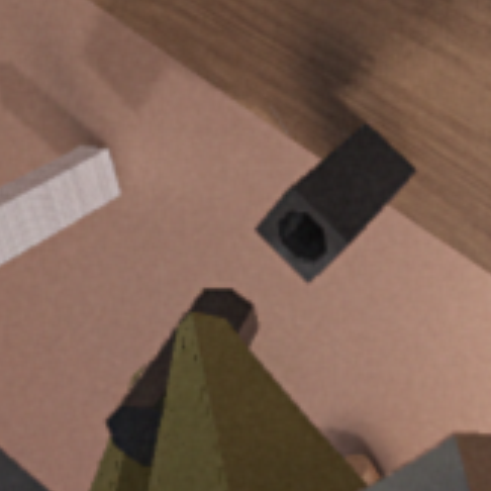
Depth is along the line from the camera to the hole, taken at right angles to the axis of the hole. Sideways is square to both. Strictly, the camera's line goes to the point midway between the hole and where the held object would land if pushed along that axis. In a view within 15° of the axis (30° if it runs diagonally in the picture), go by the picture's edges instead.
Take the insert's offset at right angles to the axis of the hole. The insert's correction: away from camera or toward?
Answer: Away from the camera.
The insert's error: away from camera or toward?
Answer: Toward the camera.
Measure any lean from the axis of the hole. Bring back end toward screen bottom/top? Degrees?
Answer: Toward screen top, 11.2°
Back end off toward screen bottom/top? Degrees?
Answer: Toward screen bottom, 11.2°
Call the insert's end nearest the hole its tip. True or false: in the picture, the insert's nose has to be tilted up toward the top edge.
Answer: False
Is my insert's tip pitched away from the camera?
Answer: Yes.
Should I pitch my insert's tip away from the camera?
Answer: No.
